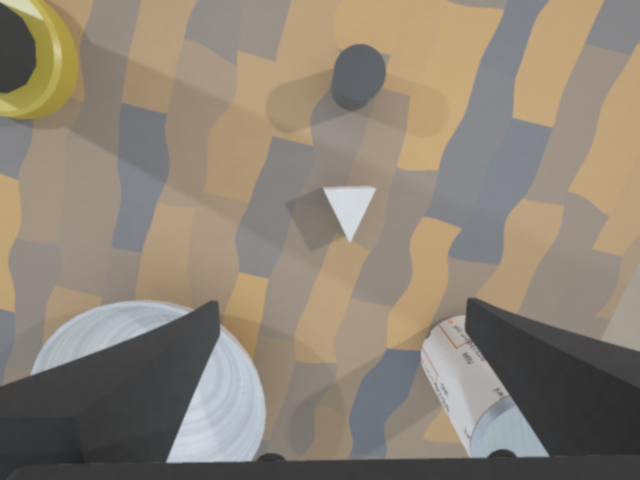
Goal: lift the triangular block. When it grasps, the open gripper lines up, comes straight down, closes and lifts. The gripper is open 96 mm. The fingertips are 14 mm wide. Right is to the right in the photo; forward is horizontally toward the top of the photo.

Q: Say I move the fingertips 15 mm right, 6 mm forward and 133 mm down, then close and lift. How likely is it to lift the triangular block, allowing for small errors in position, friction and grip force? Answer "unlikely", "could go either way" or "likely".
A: could go either way

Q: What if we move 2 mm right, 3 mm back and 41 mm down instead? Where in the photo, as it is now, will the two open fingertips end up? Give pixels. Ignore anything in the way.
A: (245, 286) and (434, 284)

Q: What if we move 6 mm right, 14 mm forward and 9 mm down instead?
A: (239, 275) and (475, 272)
